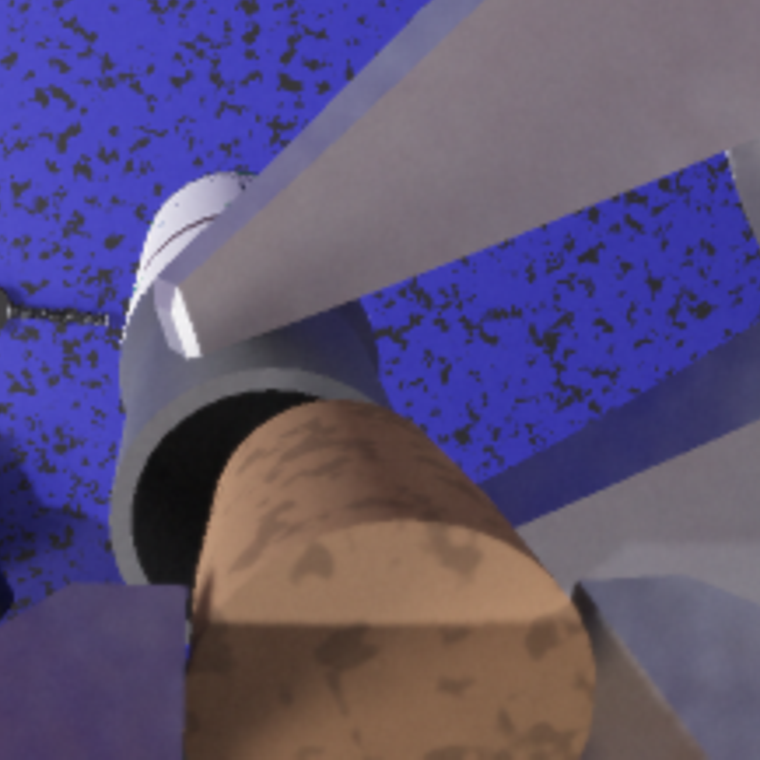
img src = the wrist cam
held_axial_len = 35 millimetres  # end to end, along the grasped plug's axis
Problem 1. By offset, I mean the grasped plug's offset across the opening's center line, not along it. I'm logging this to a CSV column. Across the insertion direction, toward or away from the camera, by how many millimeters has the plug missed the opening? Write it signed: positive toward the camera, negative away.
1
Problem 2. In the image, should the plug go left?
Yes
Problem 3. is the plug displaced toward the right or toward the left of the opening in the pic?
toward the right
